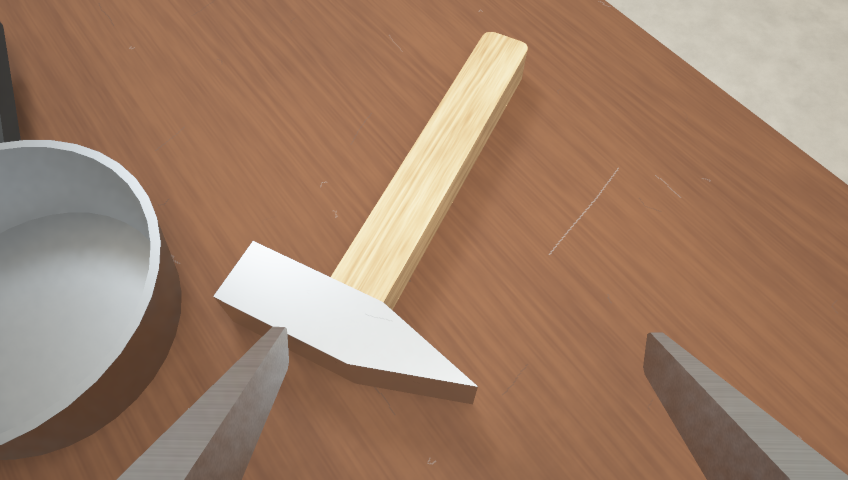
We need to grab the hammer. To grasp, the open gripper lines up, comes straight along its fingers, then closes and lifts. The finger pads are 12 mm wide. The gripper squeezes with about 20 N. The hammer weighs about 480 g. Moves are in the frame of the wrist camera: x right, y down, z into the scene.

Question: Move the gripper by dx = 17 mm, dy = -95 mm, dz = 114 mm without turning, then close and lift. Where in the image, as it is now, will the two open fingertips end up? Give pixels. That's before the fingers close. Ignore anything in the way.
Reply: (381, 95) and (591, 98)

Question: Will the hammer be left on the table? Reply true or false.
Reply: true
